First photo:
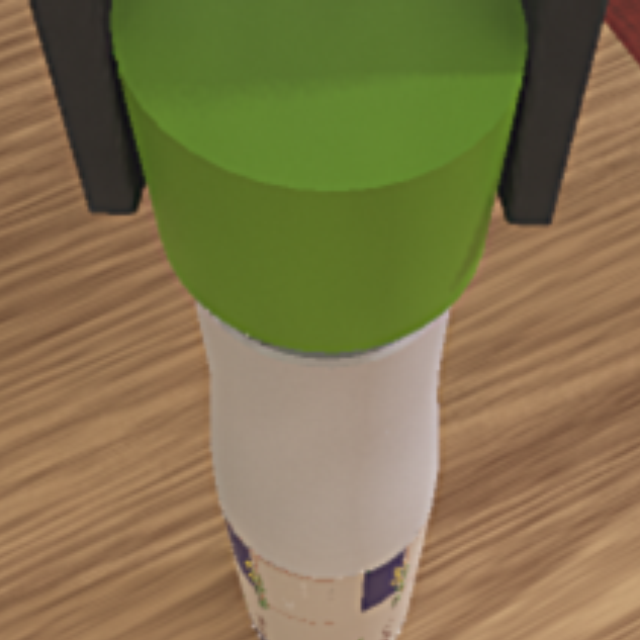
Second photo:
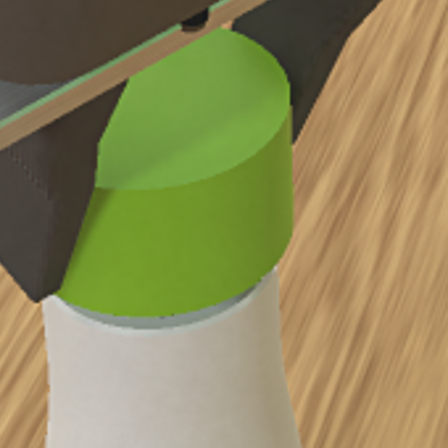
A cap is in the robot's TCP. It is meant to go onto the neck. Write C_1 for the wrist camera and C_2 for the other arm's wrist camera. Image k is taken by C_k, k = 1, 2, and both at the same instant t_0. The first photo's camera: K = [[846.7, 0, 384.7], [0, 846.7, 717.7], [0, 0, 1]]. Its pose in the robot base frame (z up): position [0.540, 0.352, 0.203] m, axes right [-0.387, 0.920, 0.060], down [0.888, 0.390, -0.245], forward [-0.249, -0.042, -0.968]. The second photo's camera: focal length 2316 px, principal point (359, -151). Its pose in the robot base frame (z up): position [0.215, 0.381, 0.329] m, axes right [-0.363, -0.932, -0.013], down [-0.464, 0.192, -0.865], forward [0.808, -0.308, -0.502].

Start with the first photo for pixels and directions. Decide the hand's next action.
It's lined up and straight, so slide it straight on.
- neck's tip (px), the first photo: (323, 246)
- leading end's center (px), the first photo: (324, 213)
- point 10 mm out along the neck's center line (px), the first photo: (322, 176)
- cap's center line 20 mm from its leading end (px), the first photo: (322, 42)
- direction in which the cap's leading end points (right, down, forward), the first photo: [-0.06, 0.25, 0.97]
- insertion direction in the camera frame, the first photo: [-0.06, 0.25, 0.97]
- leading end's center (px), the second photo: (155, 225)
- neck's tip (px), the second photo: (158, 251)
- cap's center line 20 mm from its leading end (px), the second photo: (147, 110)
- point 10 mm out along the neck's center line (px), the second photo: (154, 195)
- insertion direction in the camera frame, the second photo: [0.01, 0.86, 0.50]
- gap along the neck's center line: 4.9 mm
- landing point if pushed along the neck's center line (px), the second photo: (157, 252)
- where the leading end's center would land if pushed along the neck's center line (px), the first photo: (324, 245)
